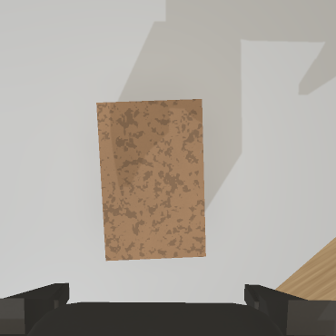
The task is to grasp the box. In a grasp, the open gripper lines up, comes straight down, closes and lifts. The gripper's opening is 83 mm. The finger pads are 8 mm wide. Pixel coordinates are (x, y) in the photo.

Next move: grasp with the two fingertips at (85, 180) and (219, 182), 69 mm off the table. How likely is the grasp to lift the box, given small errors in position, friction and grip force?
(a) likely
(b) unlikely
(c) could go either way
a
